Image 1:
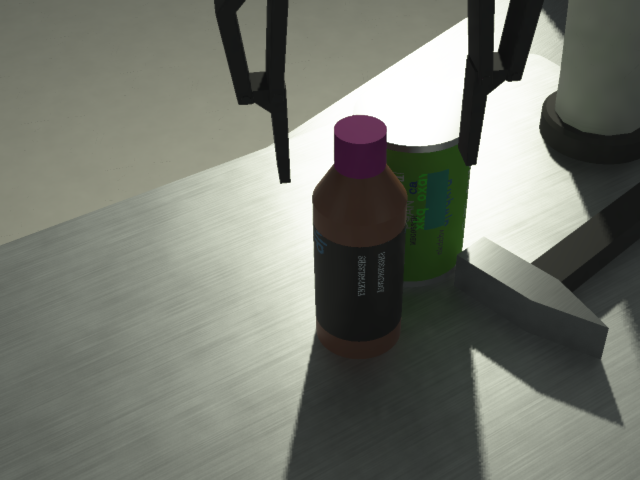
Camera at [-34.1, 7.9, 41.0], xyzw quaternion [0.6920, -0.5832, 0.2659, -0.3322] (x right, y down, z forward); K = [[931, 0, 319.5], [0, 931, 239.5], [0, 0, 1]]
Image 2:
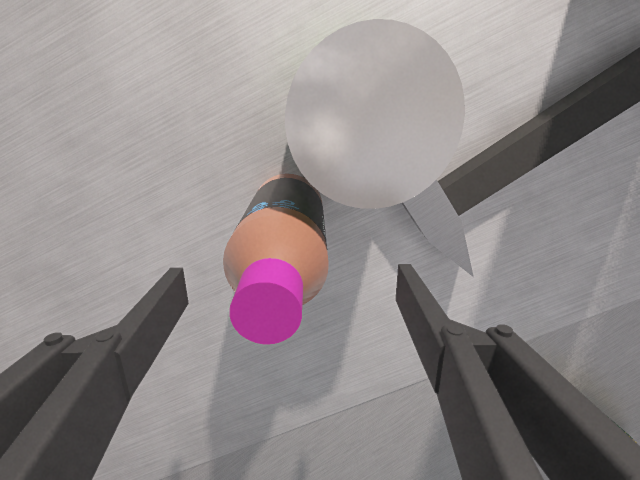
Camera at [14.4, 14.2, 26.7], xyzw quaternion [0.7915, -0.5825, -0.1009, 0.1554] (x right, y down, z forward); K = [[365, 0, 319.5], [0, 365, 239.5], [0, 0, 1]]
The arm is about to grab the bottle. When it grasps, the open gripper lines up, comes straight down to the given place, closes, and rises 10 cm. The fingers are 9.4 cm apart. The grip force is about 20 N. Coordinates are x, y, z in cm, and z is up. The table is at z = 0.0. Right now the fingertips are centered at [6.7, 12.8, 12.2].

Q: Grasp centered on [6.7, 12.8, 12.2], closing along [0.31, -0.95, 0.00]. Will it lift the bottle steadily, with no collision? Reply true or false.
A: true
